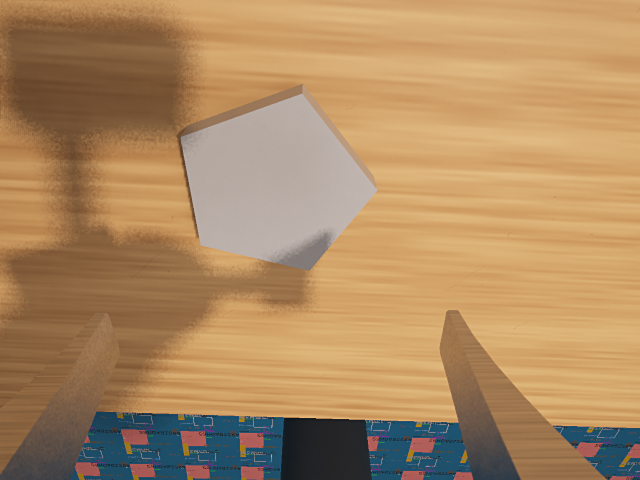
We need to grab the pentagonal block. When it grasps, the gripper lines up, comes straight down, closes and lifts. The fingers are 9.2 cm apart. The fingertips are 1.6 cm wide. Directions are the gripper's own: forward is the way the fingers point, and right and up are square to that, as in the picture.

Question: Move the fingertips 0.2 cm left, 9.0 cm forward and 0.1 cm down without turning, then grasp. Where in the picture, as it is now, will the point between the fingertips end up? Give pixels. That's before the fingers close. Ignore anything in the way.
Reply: (286, 188)

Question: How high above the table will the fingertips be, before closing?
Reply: 1.1 cm

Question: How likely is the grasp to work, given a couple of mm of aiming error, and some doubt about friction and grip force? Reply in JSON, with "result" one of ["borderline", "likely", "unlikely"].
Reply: {"result": "likely"}
